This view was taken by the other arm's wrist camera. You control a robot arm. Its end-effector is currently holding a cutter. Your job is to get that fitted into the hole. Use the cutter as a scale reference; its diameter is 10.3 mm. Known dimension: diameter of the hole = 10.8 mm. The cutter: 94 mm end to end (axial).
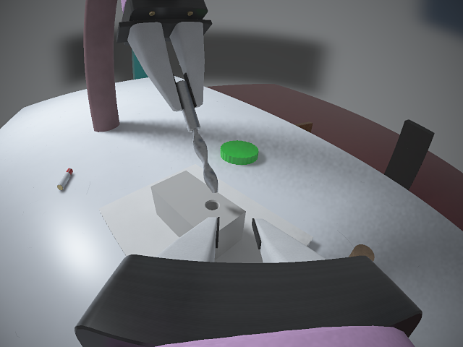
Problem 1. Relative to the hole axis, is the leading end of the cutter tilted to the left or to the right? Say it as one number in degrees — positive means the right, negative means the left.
19
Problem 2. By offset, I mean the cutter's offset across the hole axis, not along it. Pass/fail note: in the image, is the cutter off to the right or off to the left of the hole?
Off to the right
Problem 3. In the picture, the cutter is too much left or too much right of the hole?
Too much right
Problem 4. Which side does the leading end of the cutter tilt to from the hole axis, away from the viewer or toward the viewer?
Toward
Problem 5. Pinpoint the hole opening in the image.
(212, 204)
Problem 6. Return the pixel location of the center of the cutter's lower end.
(215, 191)
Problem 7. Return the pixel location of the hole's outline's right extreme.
(218, 204)
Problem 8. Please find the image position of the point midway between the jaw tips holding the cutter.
(188, 108)
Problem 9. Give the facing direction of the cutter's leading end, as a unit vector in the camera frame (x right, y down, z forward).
[0.31, 0.95, 0.11]
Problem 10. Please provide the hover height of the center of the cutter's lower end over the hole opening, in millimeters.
13.4 mm
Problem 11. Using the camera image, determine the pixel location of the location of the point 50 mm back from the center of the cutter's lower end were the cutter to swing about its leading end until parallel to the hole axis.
(216, 133)
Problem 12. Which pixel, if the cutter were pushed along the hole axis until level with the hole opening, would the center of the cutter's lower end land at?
(214, 204)
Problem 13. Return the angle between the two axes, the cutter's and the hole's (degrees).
34°
